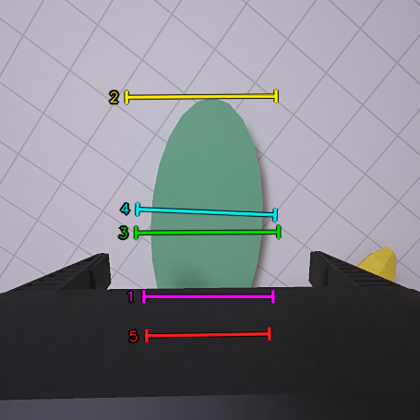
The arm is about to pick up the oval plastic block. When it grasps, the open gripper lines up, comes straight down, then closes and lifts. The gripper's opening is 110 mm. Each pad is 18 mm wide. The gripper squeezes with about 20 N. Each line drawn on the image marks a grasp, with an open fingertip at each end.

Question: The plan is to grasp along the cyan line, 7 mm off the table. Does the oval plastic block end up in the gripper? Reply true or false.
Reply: true
